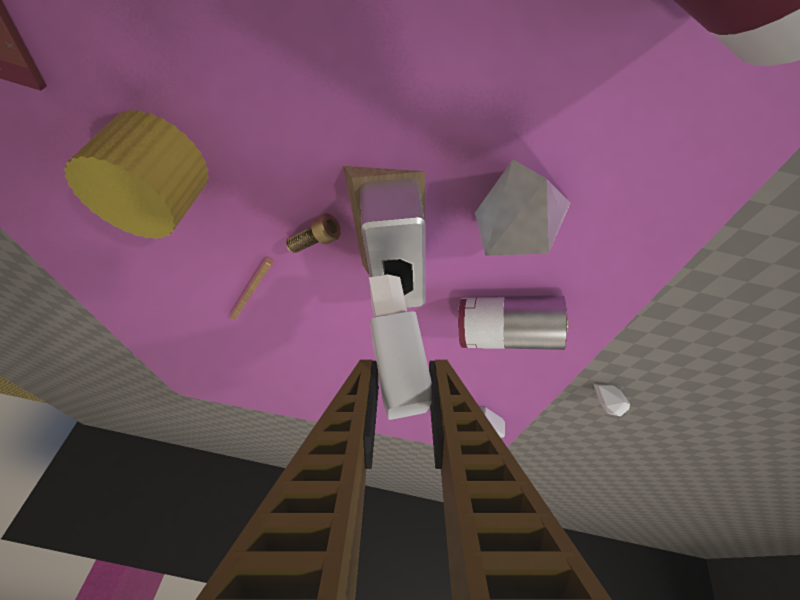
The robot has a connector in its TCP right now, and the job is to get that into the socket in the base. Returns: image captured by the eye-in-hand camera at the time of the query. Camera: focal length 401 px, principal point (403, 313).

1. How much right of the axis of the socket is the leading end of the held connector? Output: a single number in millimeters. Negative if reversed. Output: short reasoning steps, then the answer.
Leading end at (384, 289), socket at (398, 278)
Gap along the axis ≈ 10.9 mm
Pushed straight in, it lands at (383, 267)
Its miss has a component of 14.7 px left
Scale that way ≈ 2.46 px/mm
Offset = 14.7 / 2.46 = 6.0 mm
Final answer: -6.0

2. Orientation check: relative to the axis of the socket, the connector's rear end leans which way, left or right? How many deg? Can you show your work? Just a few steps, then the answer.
Leading end at (384, 289)
30 mm back along its center line: (399, 363)
If it were straight, that would be at (389, 357)
The difference has a component of 9.3 px right
At about 2.88 px/mm, that's 9.3 / 2.88 = 3.2 mm
Its rear end leans asin(3.2 / 30) = 6° that way, so its leading end points left
Final answer: 6 degrees right

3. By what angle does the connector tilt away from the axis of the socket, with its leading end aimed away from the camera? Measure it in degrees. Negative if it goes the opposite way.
-13

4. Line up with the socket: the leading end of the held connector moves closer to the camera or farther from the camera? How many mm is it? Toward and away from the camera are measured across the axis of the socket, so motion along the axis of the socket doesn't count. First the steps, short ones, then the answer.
Leading end at (384, 289), socket at (398, 278)
Gap along the axis ≈ 10.9 mm
Pushed straight in, it lands at (383, 267)
Its miss has a component of 12.4 px closer to the camera
Scale that way ≈ 1.62 px/mm
Offset = 12.4 / 1.62 = 7.7 mm
Final answer: 7.7 mm farther
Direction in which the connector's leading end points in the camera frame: [-0.19, -0.91, 0.37]
